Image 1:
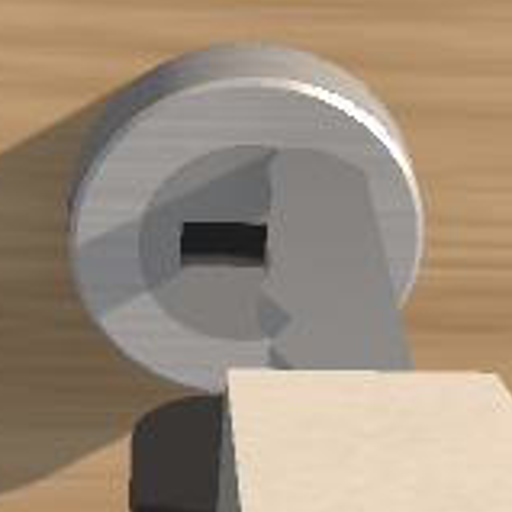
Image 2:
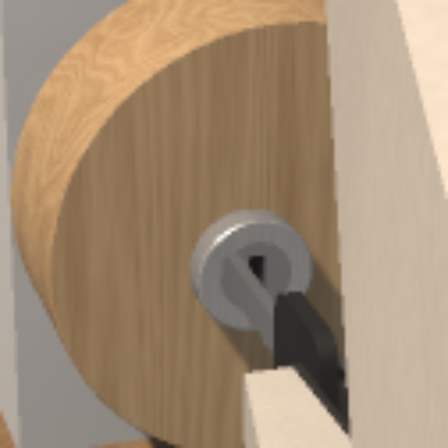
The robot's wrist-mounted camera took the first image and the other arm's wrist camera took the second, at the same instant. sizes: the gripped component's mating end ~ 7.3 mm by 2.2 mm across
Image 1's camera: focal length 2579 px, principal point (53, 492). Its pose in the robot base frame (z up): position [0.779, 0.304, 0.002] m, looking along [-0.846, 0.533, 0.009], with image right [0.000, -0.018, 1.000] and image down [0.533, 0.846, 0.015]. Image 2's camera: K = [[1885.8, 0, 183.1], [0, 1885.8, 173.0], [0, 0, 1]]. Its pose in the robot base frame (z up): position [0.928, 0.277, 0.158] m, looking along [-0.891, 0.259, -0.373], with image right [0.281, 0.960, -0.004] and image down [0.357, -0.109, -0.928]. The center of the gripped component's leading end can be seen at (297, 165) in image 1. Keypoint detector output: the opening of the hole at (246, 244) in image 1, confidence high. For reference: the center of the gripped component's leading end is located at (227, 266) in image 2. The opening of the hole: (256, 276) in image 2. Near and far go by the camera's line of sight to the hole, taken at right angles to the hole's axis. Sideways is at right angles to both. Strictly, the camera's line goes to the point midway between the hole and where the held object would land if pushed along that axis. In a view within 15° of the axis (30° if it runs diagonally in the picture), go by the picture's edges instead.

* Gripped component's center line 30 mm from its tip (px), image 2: (281, 341)
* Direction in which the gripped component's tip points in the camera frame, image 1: [0.00, -0.52, 0.85]
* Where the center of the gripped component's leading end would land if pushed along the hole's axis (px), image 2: (227, 266)
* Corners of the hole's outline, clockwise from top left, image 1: (181, 221), (314, 223), (311, 267), (179, 265)
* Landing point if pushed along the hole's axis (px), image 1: (297, 163)
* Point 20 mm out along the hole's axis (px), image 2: (293, 324)
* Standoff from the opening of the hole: 0.2 mm

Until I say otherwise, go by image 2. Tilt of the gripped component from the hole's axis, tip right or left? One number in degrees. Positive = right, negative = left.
+1

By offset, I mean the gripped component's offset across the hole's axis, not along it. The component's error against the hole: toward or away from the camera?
Toward
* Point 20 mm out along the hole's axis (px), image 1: (269, 411)

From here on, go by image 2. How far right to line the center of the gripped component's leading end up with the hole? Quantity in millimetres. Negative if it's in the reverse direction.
+3.0

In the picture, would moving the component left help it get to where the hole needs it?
No
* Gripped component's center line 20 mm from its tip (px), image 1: (327, 321)

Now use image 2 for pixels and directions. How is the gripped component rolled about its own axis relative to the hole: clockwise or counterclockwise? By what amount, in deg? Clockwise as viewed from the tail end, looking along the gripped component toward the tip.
0 degrees
